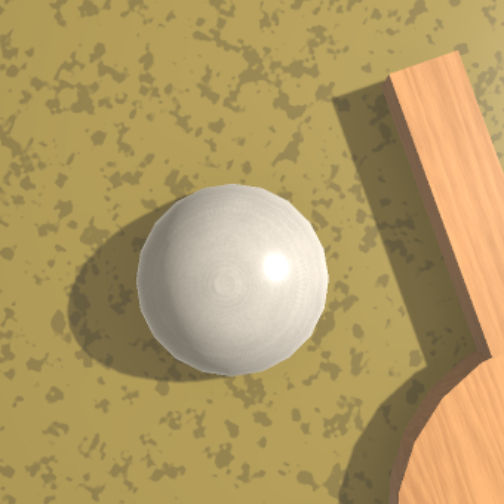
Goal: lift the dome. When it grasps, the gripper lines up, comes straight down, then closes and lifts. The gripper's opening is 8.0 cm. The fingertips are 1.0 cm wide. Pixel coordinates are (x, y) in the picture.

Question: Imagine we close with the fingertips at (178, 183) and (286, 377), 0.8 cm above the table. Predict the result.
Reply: It's held firmly, and lifts cleanly.
